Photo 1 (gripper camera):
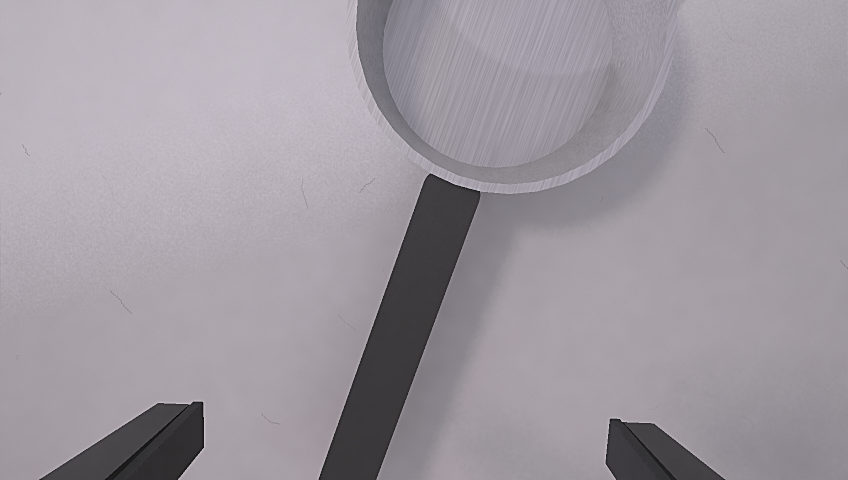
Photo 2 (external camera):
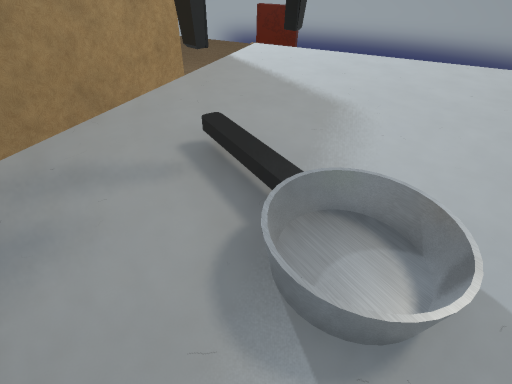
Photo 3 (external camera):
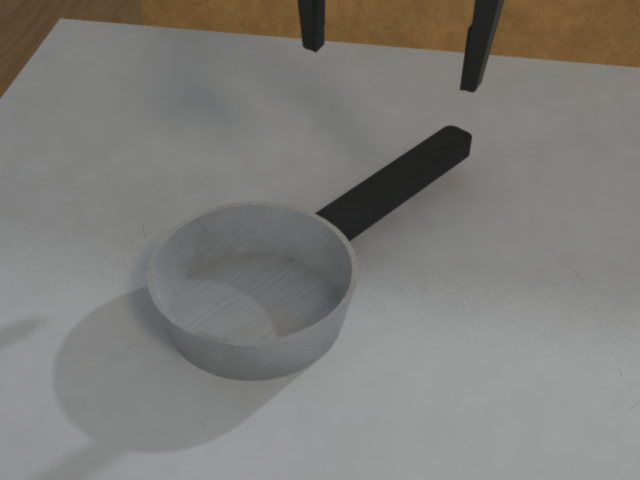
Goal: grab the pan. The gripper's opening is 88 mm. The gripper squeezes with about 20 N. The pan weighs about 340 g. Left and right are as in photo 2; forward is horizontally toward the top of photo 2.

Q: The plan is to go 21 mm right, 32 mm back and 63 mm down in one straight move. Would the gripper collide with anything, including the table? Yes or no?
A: No
